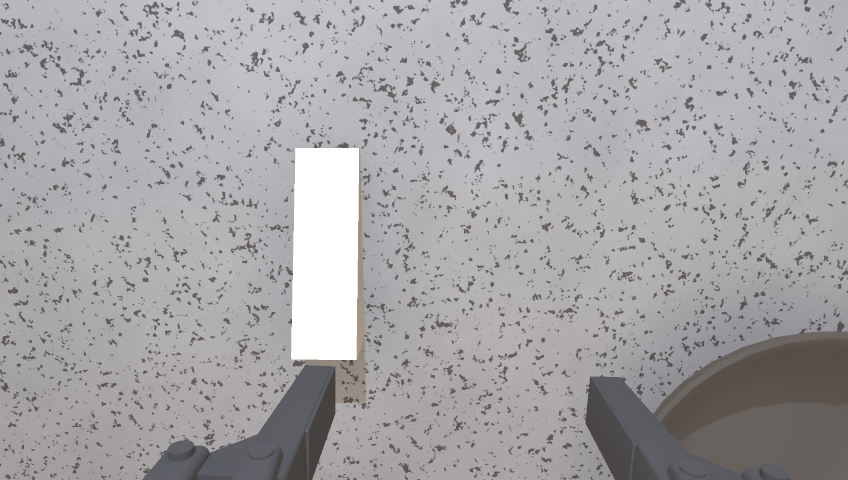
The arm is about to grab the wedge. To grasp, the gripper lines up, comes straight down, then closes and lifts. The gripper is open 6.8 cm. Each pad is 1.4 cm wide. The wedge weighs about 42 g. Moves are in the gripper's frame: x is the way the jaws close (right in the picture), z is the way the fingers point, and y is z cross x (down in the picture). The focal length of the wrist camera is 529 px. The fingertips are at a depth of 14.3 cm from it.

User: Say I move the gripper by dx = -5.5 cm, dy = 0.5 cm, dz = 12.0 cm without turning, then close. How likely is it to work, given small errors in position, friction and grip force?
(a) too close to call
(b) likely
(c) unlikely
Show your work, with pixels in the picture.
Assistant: Open fingertips: (268, 279) and (405, 284)
Their height above the table: 0.5 cm
Way in: clear.
The fingers overlap it by 1.8 cm from their tips.
Width at the pads: 3.0 cm
Once gripped, the pads press on it head-on.
Weight: about 42 g
Center of mass: (329, 276), 0.4 cm horizontally from the middle of where it's gripped
The pads can hold that.
Answer: b
